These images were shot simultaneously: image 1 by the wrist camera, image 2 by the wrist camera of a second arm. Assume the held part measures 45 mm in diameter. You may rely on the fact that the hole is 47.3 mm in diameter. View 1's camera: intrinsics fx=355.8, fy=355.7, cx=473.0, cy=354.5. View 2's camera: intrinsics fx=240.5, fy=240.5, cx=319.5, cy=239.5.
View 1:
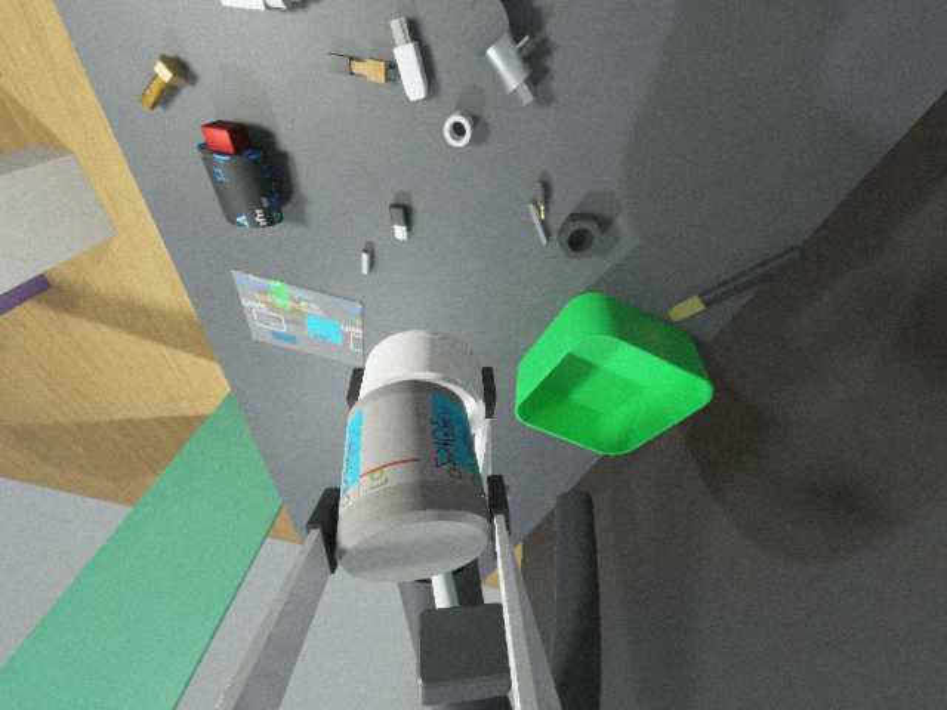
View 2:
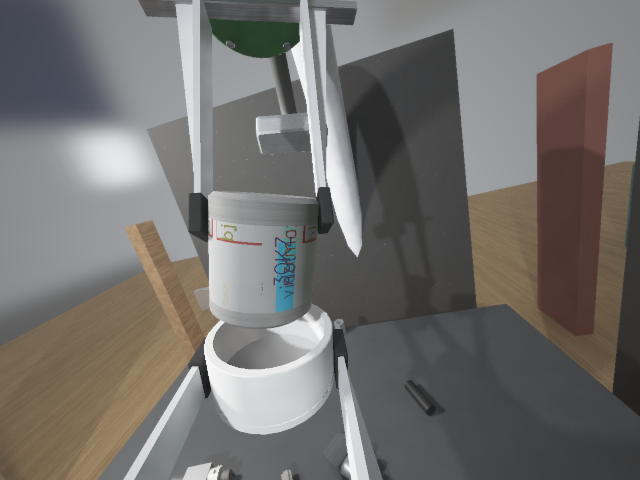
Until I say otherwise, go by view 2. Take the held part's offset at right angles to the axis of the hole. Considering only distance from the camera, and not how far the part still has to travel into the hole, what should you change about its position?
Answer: Move it closer to the camera
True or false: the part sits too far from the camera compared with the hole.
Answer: True
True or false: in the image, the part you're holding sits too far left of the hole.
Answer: True
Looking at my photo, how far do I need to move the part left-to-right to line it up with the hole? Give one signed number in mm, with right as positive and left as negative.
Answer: +2.5 mm
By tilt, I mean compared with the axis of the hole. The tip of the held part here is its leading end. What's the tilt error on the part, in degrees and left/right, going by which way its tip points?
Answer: 7.2° left
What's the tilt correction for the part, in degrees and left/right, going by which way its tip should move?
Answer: 7.2° right
